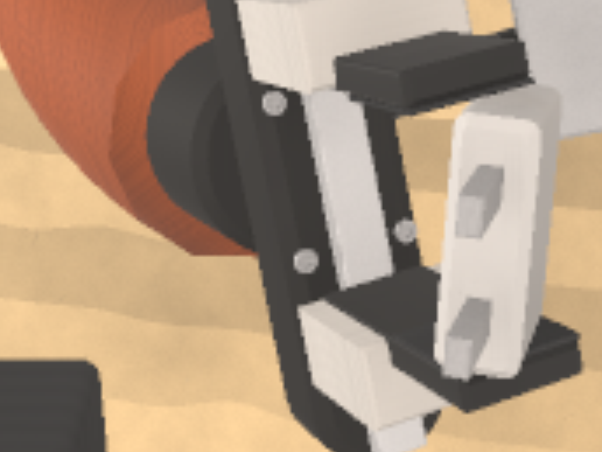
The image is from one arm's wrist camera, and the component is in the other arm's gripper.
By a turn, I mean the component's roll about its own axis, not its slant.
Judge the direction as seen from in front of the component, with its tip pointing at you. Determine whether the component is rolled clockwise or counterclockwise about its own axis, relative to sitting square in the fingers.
clockwise

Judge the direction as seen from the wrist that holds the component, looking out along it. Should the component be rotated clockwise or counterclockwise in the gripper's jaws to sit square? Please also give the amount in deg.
clockwise, 15°

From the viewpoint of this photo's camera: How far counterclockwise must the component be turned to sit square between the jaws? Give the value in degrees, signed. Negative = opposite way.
15

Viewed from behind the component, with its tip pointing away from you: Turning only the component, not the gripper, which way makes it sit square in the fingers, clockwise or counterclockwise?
clockwise
